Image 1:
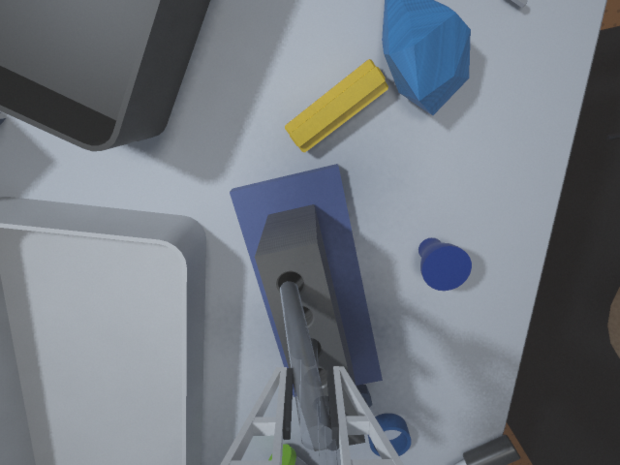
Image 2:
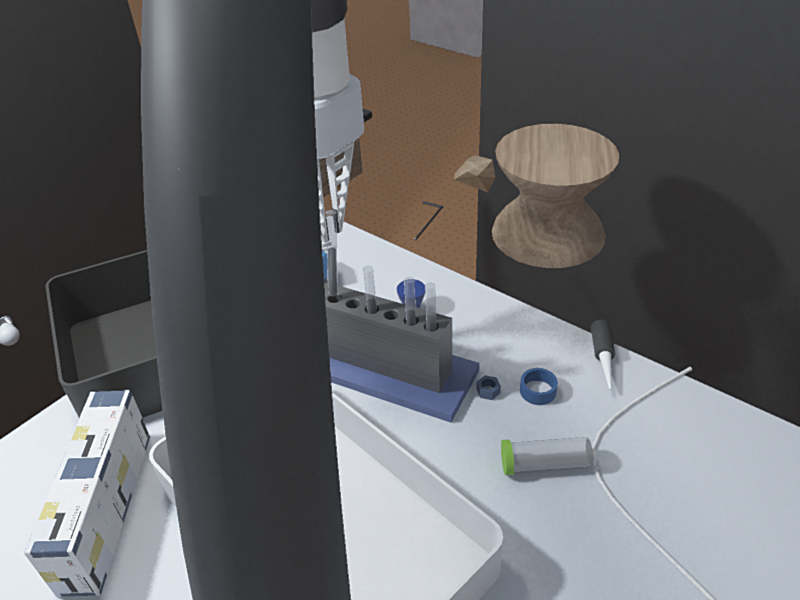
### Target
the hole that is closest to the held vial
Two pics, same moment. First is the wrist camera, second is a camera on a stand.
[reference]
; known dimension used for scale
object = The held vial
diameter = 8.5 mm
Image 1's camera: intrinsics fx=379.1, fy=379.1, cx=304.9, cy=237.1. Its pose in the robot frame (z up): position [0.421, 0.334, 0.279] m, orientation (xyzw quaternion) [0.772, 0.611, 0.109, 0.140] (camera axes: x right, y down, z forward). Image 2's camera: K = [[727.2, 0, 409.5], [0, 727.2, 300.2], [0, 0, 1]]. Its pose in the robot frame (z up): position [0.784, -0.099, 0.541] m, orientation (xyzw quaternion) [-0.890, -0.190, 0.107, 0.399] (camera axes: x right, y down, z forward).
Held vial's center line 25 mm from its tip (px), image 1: (294, 318)
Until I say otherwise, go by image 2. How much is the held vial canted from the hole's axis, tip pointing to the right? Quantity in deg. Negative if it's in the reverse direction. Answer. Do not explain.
-6
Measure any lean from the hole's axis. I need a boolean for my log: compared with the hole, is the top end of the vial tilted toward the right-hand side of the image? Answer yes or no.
yes
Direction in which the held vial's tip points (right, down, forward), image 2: [-0.05, 0.81, 0.58]
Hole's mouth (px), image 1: (291, 284)
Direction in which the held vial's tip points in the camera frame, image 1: [-0.13, -0.35, 0.93]
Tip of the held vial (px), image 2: (332, 293)
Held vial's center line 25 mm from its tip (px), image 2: (332, 270)
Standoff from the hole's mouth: 5 mm
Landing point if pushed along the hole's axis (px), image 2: (333, 298)
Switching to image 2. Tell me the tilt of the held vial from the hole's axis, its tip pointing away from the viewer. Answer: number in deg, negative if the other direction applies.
-5
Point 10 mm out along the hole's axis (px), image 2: (333, 289)
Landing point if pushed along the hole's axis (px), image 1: (289, 283)
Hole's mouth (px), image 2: (334, 297)
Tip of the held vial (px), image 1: (288, 288)
